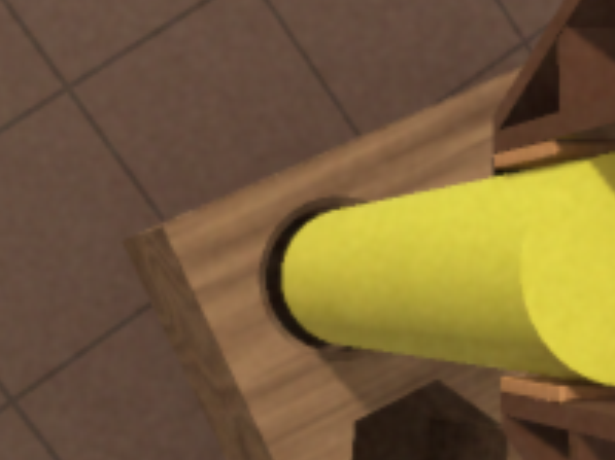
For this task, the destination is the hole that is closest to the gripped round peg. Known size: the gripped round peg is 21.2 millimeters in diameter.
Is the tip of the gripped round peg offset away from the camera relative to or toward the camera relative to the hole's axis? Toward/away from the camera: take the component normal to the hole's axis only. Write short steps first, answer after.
Tip at [350, 277], hole at [341, 278]
Gap along the axis ≈ 8.9 mm
Pushed straight in, it lands at [334, 278]
Its miss has a component of 6.2 px toward the camera
Scale that way ≈ 6.12 px/mm
Offset = 6.2 / 6.12 = 1.0 mm
Answer: toward
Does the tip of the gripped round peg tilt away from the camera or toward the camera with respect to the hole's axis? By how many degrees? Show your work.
If it were straight, the gripped round peg would be seen about 16° from end-on
It's seen about 13° from end-on
Its back end leans 16 - 13 = 3° toward the camera, so its tip points away from the camera
Answer: away, 3°
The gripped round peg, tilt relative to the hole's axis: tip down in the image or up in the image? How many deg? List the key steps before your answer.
Tip at [350, 277]
50 mm back along its center line: [440, 274]
If it were straight, that would be at [460, 265]
The difference has a component of 7.2 px down in the image
At about 7.95 px/mm, that's 7.2 / 7.95 = 0.9 mm
Its back end leans asin(0.9 / 50) = 1° that way, so its tip points up in the image
Answer: up, 1°
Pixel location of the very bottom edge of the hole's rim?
[349, 351]
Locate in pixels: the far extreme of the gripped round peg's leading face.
[416, 270]
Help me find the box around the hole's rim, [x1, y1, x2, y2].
[267, 205, 411, 352]
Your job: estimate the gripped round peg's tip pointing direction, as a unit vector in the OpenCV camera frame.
[-0.37, 0.00, 0.93]
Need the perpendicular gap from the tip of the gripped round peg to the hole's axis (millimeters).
1.0 mm
